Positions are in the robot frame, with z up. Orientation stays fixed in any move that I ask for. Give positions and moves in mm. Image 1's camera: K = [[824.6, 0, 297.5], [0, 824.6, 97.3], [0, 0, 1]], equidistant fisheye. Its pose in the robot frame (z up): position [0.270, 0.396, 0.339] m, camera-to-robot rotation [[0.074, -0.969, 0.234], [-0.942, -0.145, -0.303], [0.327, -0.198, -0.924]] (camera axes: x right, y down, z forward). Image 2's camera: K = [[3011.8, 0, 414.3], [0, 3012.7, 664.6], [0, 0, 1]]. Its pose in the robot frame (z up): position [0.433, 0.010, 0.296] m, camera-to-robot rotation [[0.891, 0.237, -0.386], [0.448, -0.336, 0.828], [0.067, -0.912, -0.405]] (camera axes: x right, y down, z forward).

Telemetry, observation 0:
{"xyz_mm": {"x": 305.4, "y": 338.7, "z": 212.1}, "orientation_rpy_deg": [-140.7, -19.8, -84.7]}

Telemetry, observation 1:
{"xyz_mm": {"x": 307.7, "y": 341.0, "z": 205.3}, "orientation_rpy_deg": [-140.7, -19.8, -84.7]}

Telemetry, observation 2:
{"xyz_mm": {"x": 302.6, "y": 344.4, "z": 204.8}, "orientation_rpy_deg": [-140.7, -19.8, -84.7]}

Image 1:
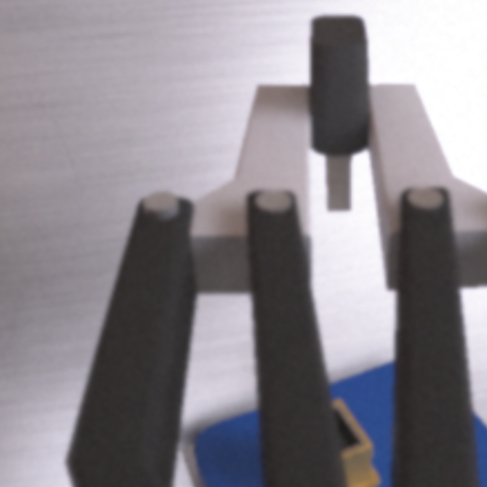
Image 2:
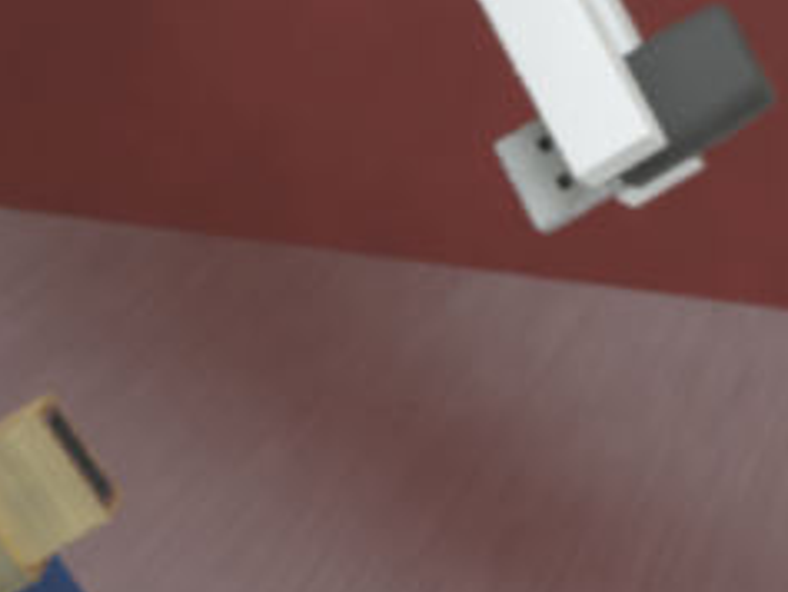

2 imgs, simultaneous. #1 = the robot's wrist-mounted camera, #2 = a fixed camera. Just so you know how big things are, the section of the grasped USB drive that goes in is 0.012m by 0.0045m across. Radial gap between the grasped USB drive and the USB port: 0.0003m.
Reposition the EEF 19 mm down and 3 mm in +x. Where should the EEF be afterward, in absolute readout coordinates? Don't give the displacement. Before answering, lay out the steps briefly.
Now at {"x": 302.6, "y": 344.4, "z": 204.8}
Move by {"x": 3.0, "y": 0.0, "z": -19.0}
x: 302.6 + 3.0 = 305.6
y: 344.4 + 0.0 = 344.4
z: 204.8 - 19.0 = 185.8
So: {"x": 305.6, "y": 344.4, "z": 185.8}

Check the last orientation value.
[-140.7, -19.8, -84.7]

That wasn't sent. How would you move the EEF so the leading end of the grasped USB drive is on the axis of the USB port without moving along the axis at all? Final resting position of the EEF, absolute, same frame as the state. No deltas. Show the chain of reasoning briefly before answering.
Now at {"x": 302.6, "y": 344.4, "z": 204.8}
Move by {"x": 0.4, "y": -1.1, "z": 0.0}
x: 302.6 + 0.4 = 303.0
y: 344.4 - 1.1 = 343.3
z: 204.8 + 0.0 = 204.8
So: {"x": 303.0, "y": 343.3, "z": 204.8}
